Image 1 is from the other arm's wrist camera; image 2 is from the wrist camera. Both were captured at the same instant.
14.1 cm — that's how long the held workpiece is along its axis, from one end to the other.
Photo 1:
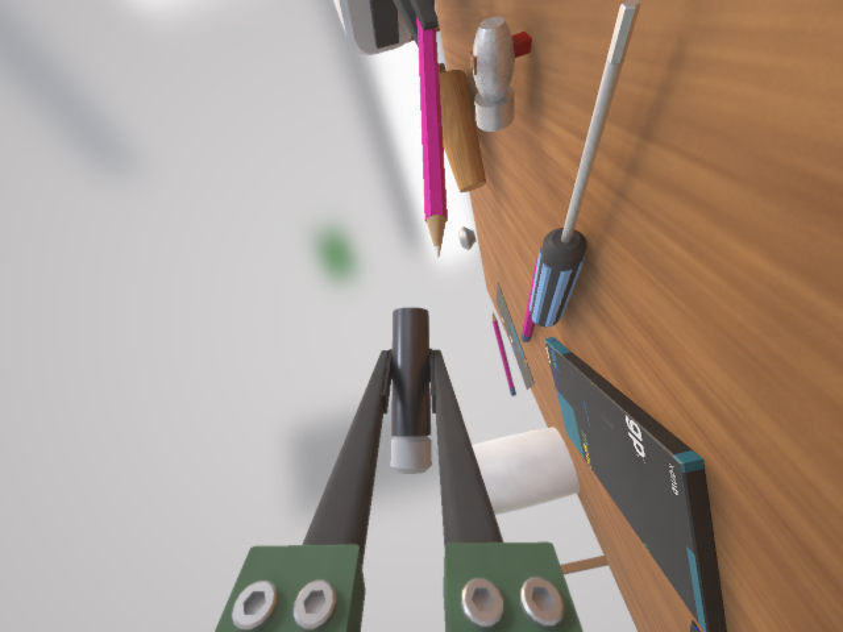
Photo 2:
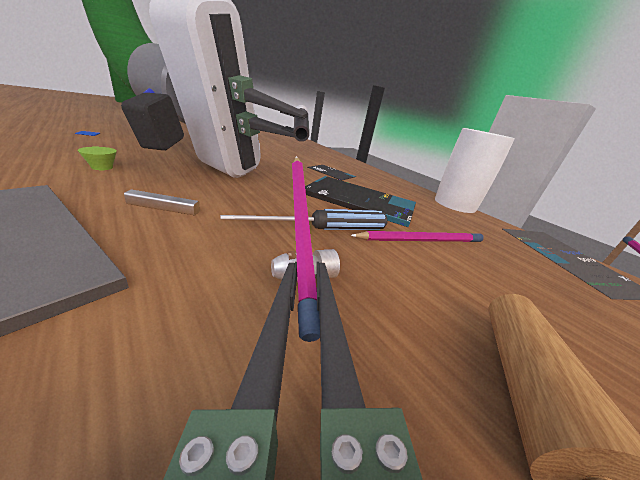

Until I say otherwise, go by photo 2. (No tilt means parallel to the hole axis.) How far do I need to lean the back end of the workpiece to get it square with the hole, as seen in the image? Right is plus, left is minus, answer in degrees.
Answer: -3°
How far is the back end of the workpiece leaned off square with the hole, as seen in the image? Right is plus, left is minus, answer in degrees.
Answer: 3°
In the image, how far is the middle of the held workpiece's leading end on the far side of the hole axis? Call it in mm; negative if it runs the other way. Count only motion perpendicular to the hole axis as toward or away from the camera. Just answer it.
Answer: 10
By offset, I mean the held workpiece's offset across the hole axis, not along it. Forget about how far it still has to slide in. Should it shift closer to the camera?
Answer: Yes
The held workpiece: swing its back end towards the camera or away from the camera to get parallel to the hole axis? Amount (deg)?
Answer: away, 1 degree
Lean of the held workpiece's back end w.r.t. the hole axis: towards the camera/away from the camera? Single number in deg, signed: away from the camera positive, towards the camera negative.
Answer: -1
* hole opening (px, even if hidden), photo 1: (410,312)
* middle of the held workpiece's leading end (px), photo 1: (438,256)
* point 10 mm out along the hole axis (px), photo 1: (410,284)
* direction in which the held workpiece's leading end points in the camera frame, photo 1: [0.03, 0.95, -0.30]
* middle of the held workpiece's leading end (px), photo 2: (296,156)
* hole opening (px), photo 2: (301,133)
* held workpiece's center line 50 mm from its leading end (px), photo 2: (299,193)
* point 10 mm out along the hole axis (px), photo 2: (301,139)
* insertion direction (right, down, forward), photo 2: [-0.05, -0.70, 0.71]
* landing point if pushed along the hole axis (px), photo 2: (296,145)
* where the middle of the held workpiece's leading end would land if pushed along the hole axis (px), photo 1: (439,308)
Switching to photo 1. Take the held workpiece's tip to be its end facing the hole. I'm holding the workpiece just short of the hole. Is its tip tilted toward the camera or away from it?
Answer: Toward the camera.
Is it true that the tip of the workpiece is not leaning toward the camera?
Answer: No
